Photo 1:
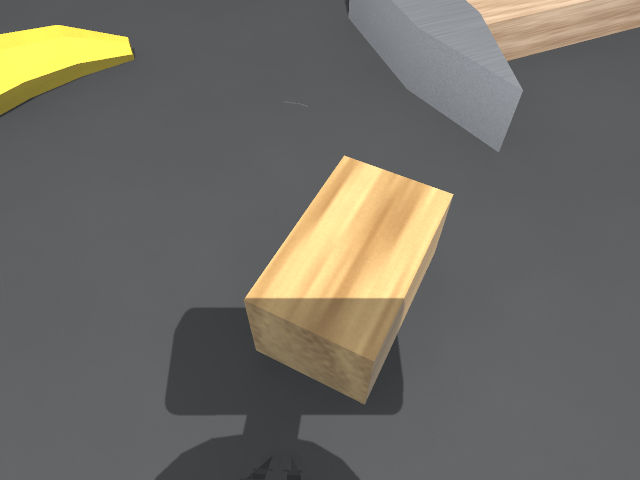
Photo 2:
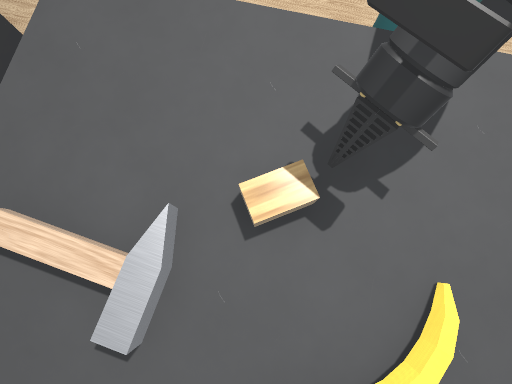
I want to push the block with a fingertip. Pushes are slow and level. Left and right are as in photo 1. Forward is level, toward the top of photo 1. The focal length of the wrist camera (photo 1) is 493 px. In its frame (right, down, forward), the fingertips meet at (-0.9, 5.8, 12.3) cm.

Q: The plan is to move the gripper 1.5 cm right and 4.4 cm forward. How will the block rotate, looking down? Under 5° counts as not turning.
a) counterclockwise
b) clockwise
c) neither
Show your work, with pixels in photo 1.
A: The push goes from (283, 474) to (339, 314).
In photo 1, it goes mostly up.
The center of mass is at (353, 272). Projected to the push's height, it's at (353, 277).
The push's line passes through the center of mass.
Pushing up, through the center of mass, slides it with almost no turn.
Answer: c

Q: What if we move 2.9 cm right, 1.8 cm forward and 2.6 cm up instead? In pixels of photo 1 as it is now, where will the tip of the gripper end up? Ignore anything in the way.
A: (408, 364)

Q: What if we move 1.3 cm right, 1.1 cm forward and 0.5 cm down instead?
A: (333, 433)
